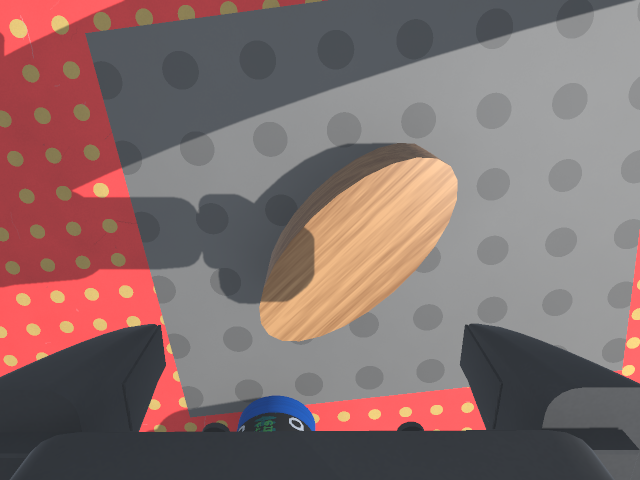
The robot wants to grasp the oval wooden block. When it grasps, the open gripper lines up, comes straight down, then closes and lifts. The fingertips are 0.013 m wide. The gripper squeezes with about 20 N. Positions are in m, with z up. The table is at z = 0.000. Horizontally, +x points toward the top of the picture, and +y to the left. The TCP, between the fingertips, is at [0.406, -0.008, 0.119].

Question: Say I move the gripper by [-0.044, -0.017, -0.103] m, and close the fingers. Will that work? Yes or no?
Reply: No

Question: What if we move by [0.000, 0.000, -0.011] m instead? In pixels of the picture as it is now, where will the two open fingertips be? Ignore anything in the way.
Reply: [175, 325] and [450, 324]

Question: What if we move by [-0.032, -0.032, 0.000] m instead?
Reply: [281, 434] and [554, 432]

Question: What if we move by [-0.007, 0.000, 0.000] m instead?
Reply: [166, 366] and [459, 365]

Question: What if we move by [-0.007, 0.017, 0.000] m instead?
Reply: [109, 366] and [402, 365]
